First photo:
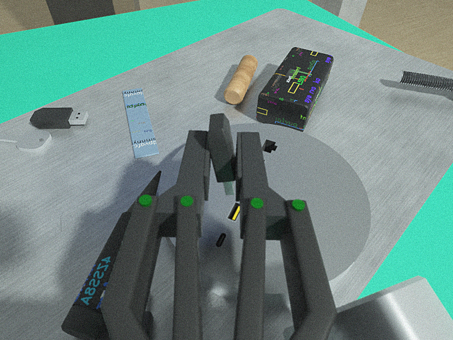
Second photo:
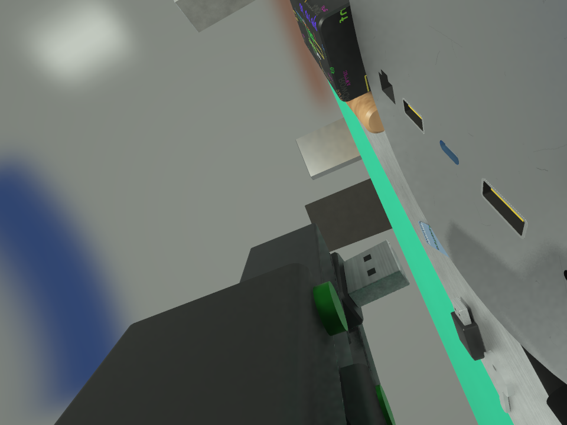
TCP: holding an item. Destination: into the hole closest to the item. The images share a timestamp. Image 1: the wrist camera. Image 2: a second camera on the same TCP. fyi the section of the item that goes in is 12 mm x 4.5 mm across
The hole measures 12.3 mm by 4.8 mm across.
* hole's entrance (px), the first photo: (235, 211)
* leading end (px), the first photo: (230, 186)
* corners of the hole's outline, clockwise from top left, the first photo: (235, 202), (243, 205), (235, 221), (227, 218)
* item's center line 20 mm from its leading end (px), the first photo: (224, 158)
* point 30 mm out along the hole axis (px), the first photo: (238, 177)
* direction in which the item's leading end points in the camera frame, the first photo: [0.16, 0.72, 0.68]
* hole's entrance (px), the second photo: (501, 207)
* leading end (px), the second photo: (398, 260)
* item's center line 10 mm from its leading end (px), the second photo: (357, 280)
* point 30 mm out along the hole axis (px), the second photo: (358, 259)
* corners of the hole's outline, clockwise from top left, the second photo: (483, 179), (525, 221), (521, 236), (482, 195)
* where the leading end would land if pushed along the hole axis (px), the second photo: (504, 222)
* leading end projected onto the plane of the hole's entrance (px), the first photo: (228, 211)
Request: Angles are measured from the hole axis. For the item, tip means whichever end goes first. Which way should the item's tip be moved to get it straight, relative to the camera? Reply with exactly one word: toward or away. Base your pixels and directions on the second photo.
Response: away
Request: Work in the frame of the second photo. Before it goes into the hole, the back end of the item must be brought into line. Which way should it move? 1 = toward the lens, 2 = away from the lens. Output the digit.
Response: 1
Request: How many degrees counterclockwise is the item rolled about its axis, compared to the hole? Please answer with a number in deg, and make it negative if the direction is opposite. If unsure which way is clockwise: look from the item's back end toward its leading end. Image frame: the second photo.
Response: 23
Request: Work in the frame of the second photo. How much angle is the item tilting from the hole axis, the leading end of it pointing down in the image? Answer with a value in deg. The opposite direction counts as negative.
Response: -6
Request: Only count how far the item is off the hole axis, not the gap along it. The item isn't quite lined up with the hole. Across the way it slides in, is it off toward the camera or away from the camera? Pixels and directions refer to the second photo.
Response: away
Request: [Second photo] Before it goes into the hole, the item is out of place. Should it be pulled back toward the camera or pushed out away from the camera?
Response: Pulled back
